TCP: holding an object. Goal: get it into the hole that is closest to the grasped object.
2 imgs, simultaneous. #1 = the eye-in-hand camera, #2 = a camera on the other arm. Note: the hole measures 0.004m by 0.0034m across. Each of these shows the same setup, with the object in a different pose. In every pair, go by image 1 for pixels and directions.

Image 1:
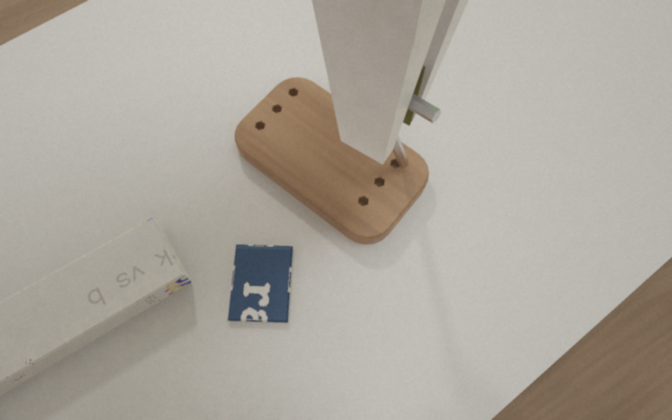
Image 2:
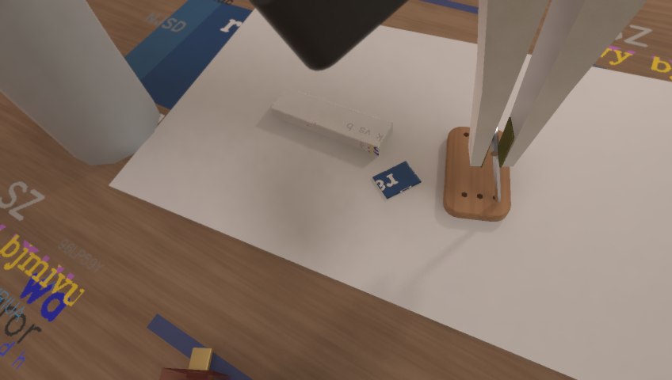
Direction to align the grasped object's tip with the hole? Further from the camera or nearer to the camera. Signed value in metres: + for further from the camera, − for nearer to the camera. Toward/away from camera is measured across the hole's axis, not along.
+0.0005
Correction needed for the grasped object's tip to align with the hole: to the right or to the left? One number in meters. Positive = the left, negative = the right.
+0.0030
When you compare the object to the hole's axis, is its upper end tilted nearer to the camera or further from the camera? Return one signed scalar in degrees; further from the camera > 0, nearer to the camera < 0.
-10
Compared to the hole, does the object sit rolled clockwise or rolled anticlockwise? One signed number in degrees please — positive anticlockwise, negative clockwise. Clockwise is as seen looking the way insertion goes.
-2
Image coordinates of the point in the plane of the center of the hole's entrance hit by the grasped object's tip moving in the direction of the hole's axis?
x=403, y=166
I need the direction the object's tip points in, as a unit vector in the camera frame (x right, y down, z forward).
[0.28, 0.28, 0.92]

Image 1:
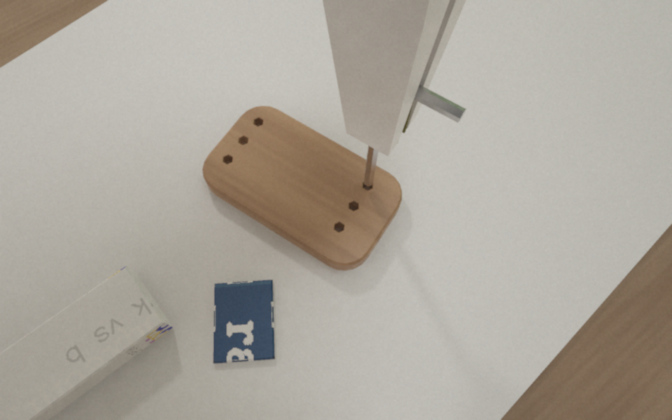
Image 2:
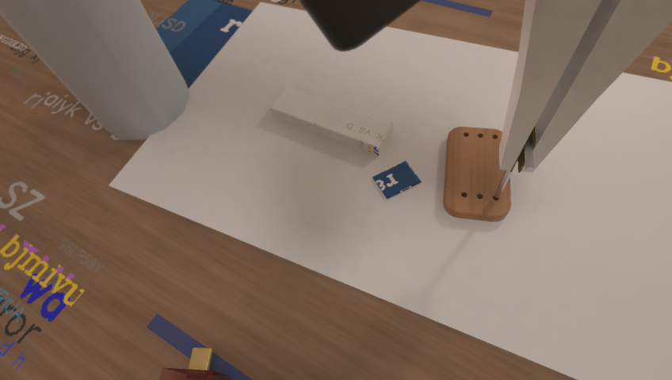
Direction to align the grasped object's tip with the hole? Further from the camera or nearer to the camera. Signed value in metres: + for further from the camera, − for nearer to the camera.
0.0000
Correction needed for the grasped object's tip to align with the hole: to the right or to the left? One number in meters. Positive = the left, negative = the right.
0.0000
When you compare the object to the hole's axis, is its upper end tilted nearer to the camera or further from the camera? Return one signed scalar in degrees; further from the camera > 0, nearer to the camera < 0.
0
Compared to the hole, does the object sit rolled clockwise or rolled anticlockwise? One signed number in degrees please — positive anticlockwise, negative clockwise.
0
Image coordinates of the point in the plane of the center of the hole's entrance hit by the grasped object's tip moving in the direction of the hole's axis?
x=367, y=185
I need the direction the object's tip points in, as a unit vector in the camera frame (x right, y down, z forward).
[0.00, 0.38, 0.93]
